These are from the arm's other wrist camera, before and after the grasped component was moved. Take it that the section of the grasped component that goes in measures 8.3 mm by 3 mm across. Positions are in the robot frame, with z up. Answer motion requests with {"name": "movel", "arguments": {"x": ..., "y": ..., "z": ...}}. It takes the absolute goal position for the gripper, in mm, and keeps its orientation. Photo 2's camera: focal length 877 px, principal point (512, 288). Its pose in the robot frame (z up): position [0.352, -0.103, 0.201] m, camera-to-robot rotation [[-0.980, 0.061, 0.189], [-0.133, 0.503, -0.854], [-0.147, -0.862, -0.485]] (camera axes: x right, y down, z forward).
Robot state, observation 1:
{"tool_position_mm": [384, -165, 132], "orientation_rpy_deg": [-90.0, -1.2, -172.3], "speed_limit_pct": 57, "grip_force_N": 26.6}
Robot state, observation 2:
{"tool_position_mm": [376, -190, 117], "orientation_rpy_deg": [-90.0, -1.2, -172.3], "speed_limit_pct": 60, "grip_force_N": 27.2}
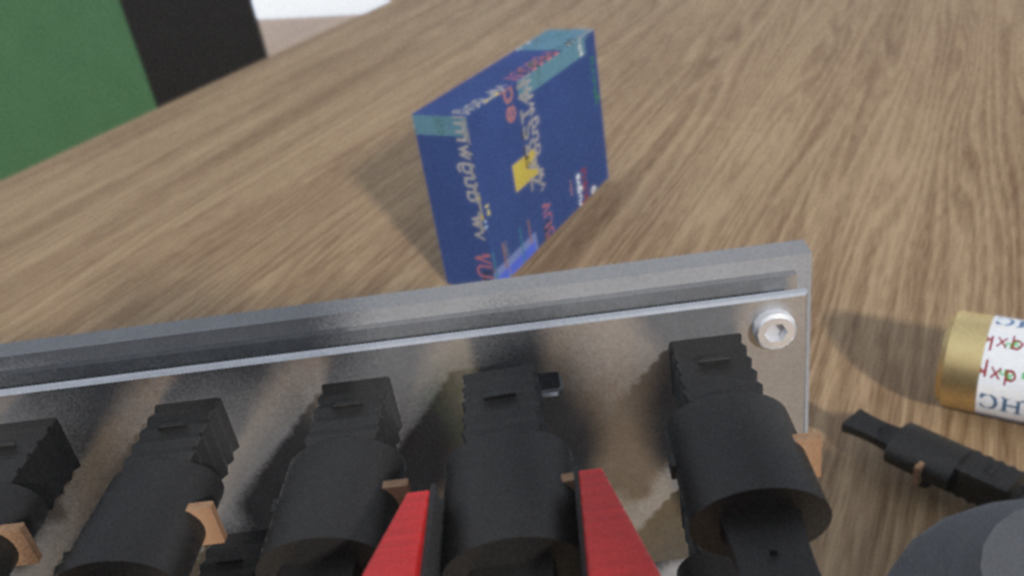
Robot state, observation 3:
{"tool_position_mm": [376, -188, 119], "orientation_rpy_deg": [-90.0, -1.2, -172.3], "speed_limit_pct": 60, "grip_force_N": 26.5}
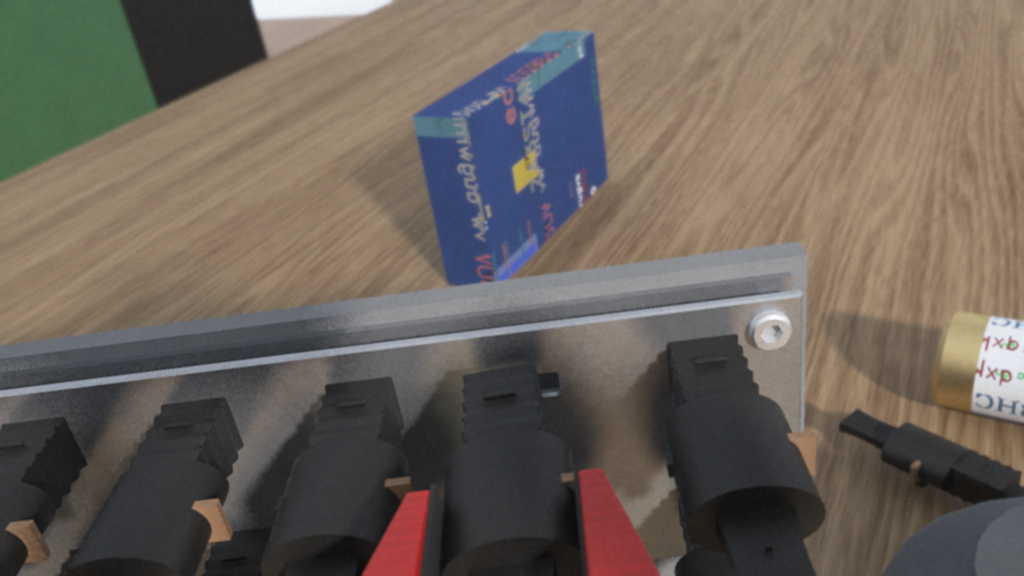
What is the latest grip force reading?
26.5 N
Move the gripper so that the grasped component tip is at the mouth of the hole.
{"name": "movel", "arguments": {"x": 372, "y": -191, "z": 114}}
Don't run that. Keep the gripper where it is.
{"name": "movel", "arguments": {"x": 376, "y": -188, "z": 119}}
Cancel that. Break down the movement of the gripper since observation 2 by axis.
[0, 2, 2]
